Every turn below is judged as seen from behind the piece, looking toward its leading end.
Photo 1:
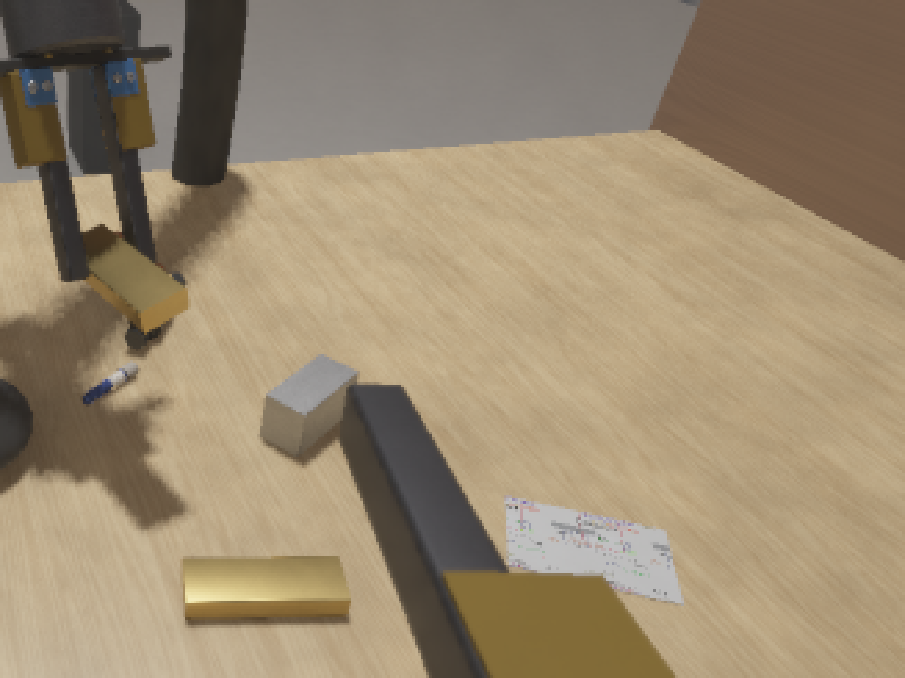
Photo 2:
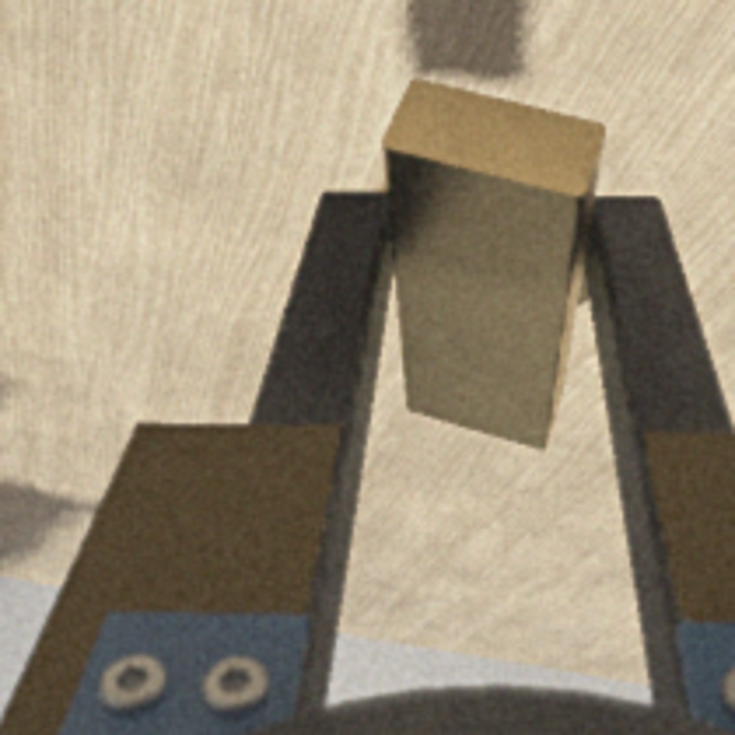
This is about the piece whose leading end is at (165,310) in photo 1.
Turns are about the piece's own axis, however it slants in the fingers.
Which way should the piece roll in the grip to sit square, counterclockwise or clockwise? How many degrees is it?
Counterclockwise, 17°
